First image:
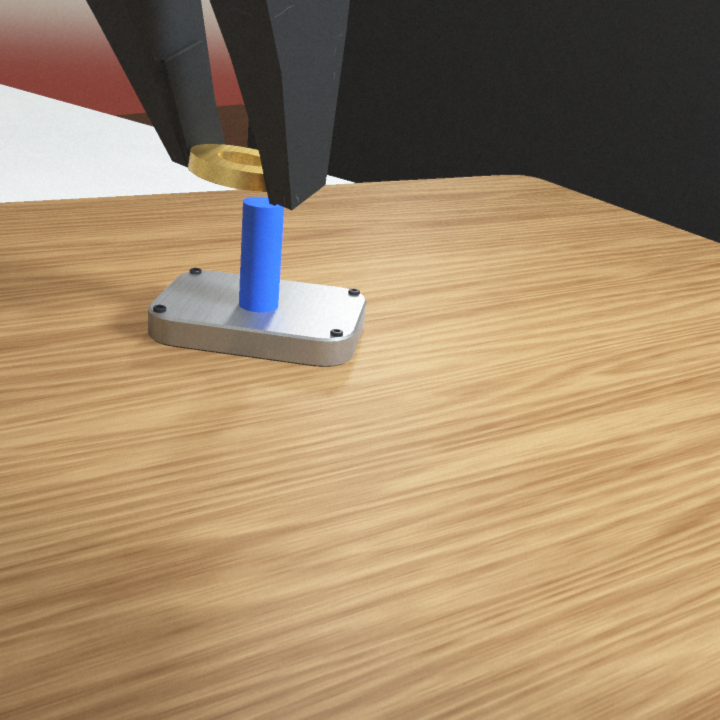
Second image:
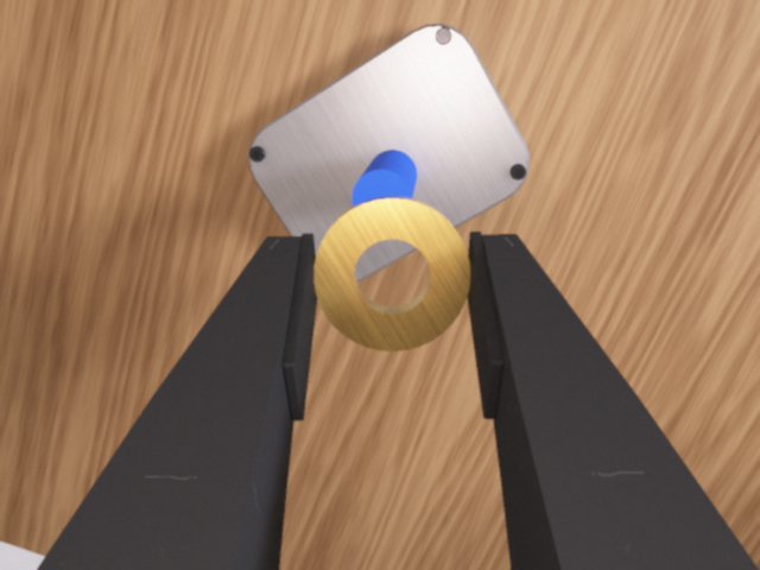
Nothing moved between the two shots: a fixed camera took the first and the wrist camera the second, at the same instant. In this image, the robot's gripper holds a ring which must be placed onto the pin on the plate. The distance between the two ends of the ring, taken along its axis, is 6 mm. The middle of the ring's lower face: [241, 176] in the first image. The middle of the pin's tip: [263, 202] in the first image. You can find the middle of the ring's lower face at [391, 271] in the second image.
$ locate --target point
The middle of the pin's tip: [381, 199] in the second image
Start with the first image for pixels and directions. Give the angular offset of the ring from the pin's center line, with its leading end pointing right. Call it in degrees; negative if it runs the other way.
-6

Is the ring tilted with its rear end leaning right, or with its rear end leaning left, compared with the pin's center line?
right

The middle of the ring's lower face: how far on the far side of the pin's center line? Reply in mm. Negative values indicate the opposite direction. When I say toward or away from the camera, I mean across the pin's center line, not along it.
-12.2

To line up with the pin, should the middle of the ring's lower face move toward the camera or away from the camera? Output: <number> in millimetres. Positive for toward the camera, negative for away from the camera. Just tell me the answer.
-12.2
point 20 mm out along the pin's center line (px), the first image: [266, 141]
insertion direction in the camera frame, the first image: [-0.09, 0.91, 0.40]
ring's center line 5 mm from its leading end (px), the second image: [392, 276]
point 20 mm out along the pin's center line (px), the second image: [373, 217]
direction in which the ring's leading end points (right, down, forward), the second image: [-0.01, -0.24, 0.97]
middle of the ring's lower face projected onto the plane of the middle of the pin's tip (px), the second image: [395, 257]
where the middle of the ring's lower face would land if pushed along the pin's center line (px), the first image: [240, 210]

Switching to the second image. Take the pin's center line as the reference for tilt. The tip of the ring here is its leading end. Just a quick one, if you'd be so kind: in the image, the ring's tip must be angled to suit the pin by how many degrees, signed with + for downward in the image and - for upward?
-4°

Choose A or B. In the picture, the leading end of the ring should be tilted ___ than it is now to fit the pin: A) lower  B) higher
B

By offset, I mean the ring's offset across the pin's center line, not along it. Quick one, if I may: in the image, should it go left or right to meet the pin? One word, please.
left

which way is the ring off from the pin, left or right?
right
